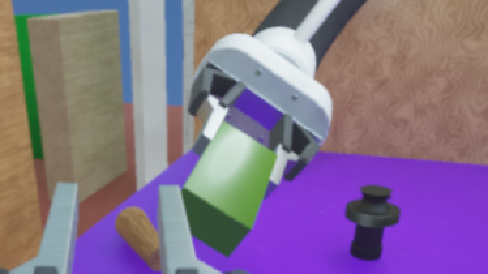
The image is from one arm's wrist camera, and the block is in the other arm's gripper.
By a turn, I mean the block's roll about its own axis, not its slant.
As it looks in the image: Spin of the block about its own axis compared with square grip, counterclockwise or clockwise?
counterclockwise
